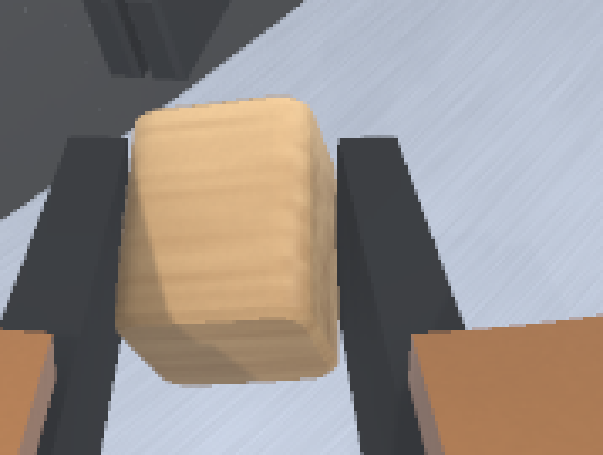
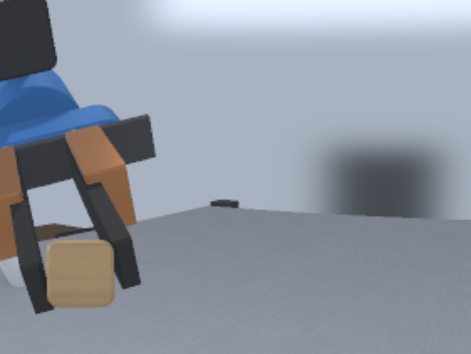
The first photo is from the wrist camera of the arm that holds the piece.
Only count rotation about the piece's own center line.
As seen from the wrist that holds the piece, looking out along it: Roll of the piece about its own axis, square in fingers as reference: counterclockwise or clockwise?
counterclockwise

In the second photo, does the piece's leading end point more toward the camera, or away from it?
toward

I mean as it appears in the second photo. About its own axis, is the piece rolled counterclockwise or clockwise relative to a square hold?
clockwise

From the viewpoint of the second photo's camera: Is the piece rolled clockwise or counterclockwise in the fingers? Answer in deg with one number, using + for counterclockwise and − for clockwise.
-15.2

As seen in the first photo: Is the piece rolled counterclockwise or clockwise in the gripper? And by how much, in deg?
15.2 degrees counterclockwise
